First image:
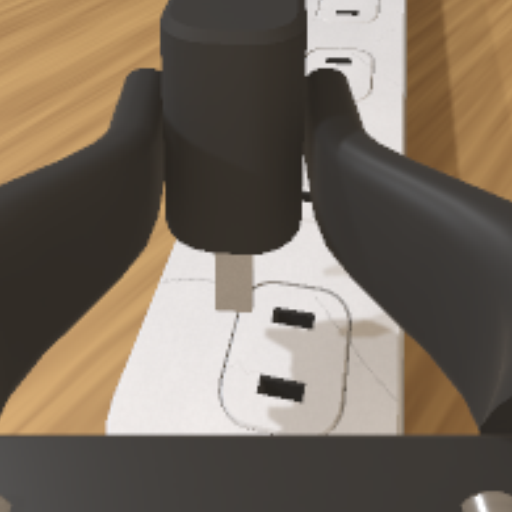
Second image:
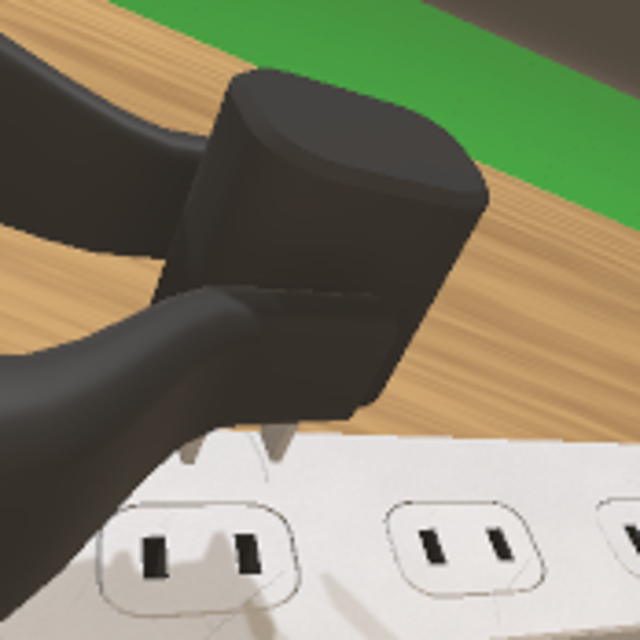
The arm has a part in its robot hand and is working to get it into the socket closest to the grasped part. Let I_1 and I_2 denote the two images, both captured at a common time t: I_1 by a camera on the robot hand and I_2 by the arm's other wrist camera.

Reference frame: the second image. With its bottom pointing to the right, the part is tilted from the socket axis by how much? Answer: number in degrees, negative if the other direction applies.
-8.2

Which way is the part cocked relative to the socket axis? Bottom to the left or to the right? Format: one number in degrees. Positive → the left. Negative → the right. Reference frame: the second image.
8.2

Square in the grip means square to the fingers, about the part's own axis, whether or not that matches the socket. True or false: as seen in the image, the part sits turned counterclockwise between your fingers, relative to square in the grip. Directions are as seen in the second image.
False

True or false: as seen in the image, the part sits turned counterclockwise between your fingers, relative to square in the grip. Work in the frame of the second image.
False

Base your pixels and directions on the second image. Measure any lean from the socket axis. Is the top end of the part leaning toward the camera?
Yes

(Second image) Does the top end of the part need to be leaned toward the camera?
No

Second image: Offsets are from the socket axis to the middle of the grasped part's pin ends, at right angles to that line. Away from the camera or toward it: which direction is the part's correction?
Toward the camera.

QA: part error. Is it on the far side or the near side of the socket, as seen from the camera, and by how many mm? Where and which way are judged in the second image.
Far side, 9 mm

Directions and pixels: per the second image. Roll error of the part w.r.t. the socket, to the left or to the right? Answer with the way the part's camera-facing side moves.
right

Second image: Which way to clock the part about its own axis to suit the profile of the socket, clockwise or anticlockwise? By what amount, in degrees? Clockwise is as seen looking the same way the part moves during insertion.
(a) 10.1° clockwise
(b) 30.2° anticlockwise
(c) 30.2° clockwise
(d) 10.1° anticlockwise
a

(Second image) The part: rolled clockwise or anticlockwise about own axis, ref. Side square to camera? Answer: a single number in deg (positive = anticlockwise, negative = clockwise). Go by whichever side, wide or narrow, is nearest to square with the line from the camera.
31.3
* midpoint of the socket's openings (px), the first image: (287, 351)
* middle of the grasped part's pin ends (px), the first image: (237, 279)
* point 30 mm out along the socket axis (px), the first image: (274, 224)
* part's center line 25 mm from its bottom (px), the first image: (237, 157)
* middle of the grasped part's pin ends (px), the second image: (226, 449)
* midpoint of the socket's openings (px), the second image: (202, 555)
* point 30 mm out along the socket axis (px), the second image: (238, 400)
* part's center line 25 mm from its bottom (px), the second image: (285, 323)
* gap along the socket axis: 13 mm
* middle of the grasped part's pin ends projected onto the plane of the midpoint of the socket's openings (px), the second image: (212, 512)
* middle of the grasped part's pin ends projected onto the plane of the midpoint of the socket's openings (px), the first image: (244, 332)
